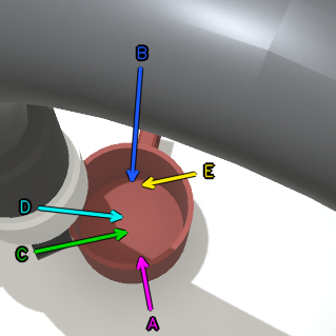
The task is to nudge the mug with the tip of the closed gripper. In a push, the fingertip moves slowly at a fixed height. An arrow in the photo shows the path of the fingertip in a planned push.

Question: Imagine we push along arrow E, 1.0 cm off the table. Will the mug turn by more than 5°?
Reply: Yes.
